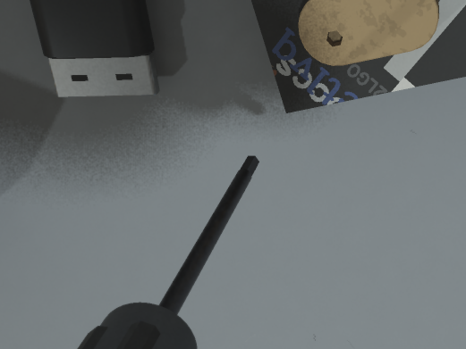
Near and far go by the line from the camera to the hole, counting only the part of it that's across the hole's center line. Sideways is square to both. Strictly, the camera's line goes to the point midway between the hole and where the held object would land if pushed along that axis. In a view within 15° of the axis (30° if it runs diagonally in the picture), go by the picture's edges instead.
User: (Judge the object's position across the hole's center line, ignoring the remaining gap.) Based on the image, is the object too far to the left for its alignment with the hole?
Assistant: Yes
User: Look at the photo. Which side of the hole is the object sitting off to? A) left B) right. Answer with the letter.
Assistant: A
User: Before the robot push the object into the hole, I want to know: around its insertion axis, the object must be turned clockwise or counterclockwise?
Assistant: Counterclockwise
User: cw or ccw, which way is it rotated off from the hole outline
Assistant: cw
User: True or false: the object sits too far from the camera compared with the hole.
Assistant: True
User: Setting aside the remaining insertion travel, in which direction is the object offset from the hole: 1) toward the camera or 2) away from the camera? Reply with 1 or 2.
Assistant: 2
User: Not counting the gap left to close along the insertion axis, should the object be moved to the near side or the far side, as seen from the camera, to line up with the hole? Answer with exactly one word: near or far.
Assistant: near
